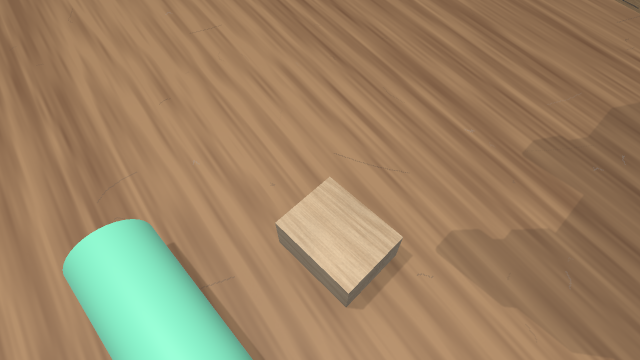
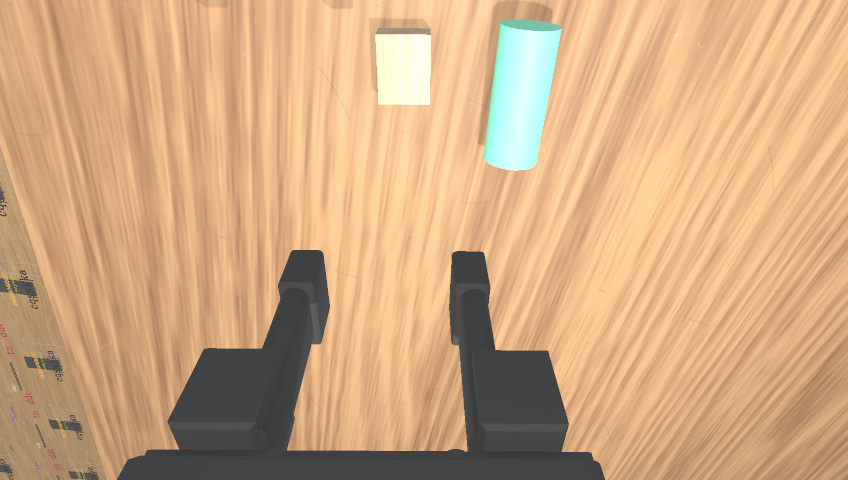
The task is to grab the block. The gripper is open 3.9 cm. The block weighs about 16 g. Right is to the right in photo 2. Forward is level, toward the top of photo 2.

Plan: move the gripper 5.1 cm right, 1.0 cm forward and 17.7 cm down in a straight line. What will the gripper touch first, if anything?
The rod
